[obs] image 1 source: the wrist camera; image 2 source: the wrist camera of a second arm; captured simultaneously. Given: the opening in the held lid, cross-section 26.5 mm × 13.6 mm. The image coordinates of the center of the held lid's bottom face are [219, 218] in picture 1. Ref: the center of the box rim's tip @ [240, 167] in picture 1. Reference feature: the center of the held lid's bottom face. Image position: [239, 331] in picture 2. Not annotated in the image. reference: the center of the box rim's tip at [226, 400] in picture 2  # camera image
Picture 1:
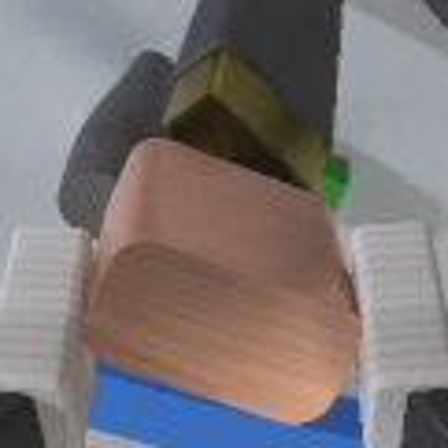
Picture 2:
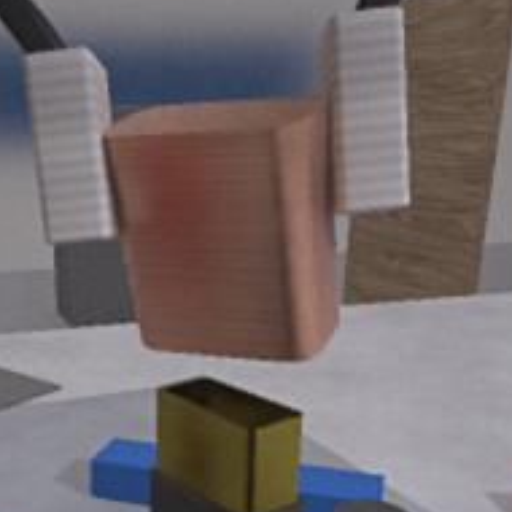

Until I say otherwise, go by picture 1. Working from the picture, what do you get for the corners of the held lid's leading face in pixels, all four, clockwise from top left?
[141, 127], [342, 202], [293, 301], [96, 229]
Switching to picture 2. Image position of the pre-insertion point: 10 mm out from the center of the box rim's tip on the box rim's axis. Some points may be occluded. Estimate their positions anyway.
[228, 340]
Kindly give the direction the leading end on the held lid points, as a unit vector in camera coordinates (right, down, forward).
[0.16, 0.84, 0.51]
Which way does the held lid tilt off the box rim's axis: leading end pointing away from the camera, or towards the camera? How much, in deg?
away, 12°
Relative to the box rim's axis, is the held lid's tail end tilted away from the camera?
no
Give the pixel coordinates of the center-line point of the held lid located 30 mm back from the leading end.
[214, 140]
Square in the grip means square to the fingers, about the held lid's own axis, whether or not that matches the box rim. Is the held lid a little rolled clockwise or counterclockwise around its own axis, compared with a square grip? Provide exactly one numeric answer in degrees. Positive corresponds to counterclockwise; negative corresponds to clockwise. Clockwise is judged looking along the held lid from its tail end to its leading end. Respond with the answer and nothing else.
-24
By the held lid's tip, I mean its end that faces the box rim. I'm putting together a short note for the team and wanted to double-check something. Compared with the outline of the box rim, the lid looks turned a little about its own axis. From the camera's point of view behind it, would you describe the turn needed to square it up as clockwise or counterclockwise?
Clockwise
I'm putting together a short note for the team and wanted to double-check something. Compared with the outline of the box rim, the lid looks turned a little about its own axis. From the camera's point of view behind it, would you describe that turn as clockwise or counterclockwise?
Counterclockwise
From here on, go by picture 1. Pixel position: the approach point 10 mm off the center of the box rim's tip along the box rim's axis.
[231, 205]
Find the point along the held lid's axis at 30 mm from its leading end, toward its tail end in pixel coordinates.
[223, 323]
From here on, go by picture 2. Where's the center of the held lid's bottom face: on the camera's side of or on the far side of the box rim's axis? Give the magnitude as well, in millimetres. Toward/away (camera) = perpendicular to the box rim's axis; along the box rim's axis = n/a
far side, 1.5 mm
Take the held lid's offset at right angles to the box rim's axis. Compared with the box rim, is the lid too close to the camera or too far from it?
Too far
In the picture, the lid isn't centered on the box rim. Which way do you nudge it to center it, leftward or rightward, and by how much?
Leftward, 1.6 mm
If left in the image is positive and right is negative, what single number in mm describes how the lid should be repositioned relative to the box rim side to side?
+1.6 mm
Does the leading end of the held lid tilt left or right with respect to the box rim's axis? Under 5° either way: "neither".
right
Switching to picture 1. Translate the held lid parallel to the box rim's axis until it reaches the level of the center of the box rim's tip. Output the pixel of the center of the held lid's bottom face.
[229, 175]
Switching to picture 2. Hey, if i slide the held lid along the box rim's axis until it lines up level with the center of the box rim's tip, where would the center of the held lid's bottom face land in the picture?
[236, 397]
